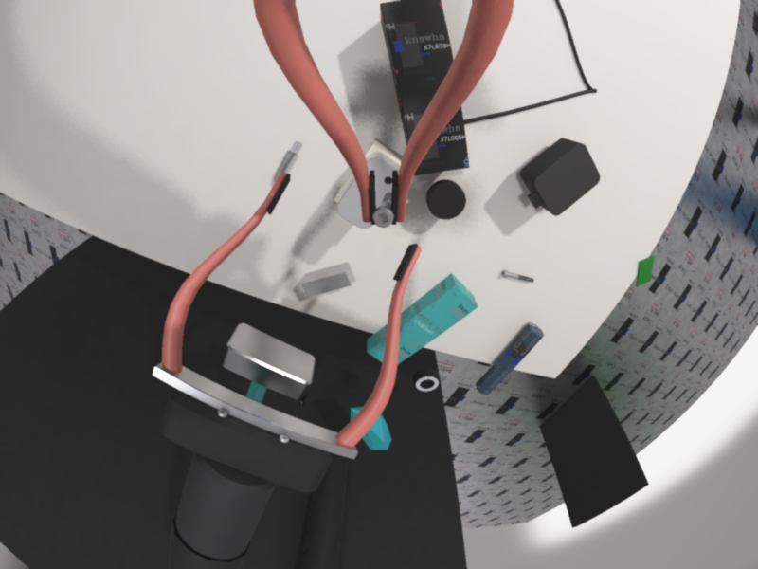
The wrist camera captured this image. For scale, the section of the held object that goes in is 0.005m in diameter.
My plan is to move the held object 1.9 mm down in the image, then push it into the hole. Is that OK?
No. Swing the held object's back end 5° right and 4° down in the image, pivoting on its tip. Then make that move, and slide it straight in.
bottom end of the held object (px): (389, 196)
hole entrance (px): (388, 180)
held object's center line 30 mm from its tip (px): (384, 212)
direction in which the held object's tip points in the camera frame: [0.08, -0.46, 0.89]
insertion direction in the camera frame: [0.00, -0.52, 0.85]
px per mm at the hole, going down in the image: 1.5
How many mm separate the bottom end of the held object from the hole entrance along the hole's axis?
Unclear when looking along the axis: roughly 35 to 55 mm. A look from the side would settle it.
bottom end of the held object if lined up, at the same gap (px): (389, 200)
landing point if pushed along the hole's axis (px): (388, 177)
